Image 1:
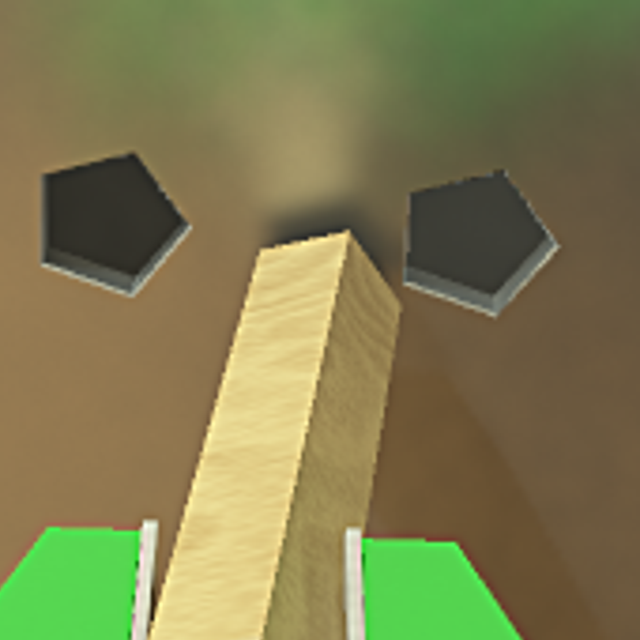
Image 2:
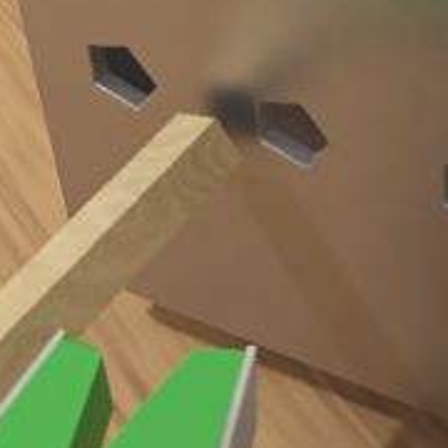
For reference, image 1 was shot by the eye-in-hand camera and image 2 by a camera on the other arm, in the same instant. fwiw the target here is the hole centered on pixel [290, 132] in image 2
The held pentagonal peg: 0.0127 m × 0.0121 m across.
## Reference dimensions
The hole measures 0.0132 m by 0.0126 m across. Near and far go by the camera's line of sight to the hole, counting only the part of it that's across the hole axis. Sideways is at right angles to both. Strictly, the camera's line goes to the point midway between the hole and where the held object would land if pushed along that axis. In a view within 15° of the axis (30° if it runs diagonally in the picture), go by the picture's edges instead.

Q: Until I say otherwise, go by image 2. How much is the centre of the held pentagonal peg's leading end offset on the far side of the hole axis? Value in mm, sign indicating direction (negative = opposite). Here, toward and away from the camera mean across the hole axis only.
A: 10
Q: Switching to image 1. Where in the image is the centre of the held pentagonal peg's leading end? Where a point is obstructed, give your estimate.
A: x=322, y=296
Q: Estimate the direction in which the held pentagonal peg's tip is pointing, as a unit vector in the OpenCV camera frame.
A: [0.14, -0.28, 0.95]
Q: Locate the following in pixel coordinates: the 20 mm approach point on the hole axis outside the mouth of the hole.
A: x=480, y=353
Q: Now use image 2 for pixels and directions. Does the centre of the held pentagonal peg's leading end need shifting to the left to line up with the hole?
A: no
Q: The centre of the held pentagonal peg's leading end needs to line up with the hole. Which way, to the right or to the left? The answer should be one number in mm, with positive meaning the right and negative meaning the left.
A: 9
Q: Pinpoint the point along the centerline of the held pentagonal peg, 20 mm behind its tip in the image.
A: x=129, y=226
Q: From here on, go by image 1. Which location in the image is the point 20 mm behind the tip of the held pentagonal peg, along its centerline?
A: x=296, y=413
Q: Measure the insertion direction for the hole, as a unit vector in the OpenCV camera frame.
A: [0.07, -0.28, 0.96]
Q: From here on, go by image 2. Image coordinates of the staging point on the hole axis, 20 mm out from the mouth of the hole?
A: x=221, y=221
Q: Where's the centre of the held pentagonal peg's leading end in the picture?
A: x=210, y=141
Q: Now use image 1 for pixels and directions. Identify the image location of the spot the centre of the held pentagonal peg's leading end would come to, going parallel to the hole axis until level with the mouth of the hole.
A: x=324, y=276
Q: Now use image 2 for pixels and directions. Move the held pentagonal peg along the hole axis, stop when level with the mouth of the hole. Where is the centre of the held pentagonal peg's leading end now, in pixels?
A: x=222, y=126
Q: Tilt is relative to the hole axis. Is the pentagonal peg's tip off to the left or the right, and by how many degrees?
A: The right, 3°
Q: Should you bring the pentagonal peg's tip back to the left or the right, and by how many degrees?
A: The left, 3°
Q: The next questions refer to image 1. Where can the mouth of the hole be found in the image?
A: x=474, y=242
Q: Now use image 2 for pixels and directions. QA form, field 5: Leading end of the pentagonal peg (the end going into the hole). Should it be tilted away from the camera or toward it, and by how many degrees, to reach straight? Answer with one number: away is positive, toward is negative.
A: 3°
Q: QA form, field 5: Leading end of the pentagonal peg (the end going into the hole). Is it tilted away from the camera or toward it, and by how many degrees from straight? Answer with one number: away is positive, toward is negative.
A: -3°
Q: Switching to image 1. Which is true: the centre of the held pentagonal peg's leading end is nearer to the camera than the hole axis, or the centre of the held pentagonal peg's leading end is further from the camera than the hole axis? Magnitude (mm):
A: 3 mm further
